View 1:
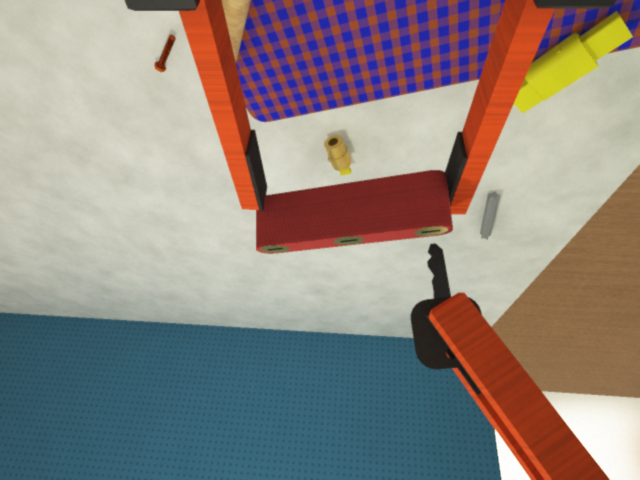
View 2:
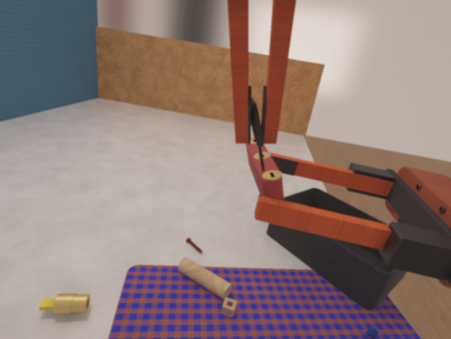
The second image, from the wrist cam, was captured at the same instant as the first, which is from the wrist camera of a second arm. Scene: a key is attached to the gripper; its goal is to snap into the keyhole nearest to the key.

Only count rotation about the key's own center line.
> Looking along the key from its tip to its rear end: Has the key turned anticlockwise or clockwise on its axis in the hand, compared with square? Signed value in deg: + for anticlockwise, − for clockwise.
-9
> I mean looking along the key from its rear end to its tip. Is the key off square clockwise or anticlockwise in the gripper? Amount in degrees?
anticlockwise, 9°
